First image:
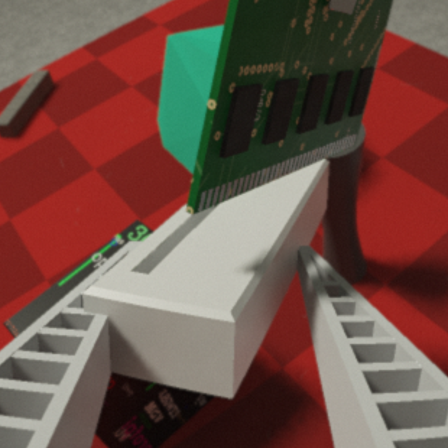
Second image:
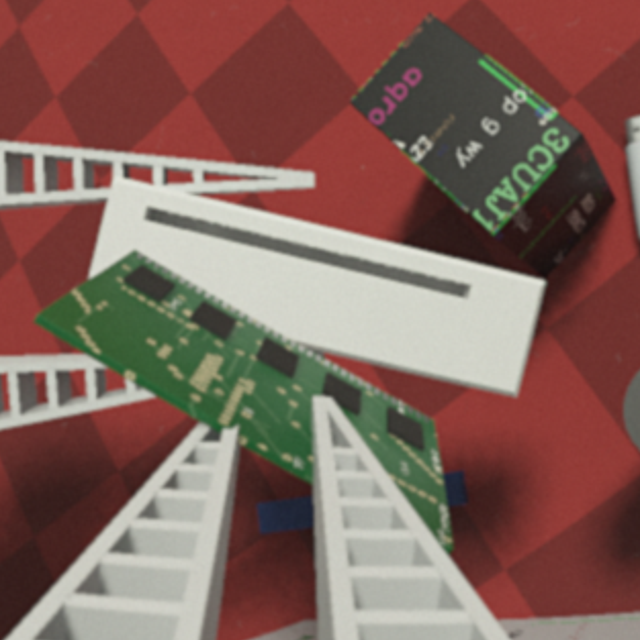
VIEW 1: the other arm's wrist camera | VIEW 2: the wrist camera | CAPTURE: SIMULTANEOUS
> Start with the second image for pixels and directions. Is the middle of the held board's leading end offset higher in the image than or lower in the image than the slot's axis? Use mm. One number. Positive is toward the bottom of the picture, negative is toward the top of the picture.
18.0

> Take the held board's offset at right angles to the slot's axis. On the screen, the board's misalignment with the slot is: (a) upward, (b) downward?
(b) downward

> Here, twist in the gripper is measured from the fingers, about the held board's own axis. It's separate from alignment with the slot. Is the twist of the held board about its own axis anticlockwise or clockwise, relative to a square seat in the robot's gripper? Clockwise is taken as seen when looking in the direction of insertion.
clockwise

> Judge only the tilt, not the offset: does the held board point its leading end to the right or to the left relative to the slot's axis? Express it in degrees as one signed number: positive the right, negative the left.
4

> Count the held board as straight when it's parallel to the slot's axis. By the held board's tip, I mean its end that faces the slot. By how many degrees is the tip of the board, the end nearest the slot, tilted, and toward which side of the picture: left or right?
4° to the right

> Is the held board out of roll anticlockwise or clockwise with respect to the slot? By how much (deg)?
clockwise, 16°

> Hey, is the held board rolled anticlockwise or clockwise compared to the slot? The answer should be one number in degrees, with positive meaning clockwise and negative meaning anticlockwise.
16

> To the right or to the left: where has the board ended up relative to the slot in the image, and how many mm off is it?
To the left, 4.9 mm

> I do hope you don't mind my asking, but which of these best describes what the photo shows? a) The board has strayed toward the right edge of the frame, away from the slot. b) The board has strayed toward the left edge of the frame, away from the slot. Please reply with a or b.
b

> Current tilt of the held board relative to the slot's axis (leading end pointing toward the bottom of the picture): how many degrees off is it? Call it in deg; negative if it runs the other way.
-11

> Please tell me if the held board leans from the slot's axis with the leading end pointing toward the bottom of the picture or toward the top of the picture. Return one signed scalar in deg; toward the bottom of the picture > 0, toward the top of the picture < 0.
-11
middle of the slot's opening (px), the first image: [207, 207]
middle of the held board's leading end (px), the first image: [289, 172]
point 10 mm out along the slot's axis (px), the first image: [207, 165]
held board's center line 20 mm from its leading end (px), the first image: [311, 83]
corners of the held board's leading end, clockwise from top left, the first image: [190, 209], [347, 145], [352, 147], [197, 213]
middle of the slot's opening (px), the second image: [307, 253]
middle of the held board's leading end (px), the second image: [283, 339]
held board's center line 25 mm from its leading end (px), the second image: [269, 377]
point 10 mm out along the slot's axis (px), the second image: [307, 252]
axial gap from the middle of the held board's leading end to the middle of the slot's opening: 10.4 mm
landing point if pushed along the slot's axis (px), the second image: [284, 335]
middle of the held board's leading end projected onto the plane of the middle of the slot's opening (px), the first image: [287, 217]

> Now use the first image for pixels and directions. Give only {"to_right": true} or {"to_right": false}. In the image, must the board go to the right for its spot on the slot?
{"to_right": false}

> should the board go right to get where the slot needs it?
no
